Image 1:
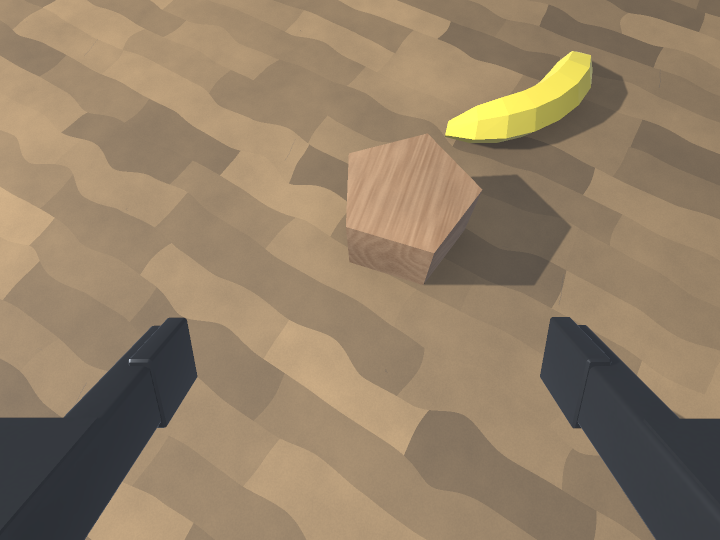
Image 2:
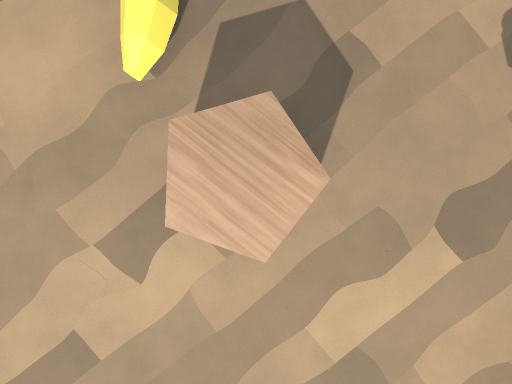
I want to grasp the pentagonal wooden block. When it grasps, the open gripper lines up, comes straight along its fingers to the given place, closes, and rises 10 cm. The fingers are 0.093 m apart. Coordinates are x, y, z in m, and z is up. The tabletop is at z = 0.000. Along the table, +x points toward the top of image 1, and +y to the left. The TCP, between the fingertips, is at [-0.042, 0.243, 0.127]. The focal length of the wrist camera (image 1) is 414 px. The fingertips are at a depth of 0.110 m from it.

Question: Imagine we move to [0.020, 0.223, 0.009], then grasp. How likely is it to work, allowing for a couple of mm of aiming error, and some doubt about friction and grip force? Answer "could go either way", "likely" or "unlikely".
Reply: unlikely

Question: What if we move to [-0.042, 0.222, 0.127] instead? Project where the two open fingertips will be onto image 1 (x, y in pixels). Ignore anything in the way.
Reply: [274, 348] and [627, 348]

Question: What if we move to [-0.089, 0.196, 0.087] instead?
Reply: [369, 526] and [673, 527]

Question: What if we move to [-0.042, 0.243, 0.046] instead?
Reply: [263, 388] and [472, 388]

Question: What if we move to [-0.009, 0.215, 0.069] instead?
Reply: [324, 300] and [544, 299]

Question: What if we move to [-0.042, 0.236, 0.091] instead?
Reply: [254, 371] and [524, 371]

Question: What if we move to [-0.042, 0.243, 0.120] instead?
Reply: [202, 353] and [534, 353]

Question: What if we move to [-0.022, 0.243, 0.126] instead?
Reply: [204, 279] and [531, 278]

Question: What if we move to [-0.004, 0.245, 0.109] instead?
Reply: [225, 250] and [497, 249]
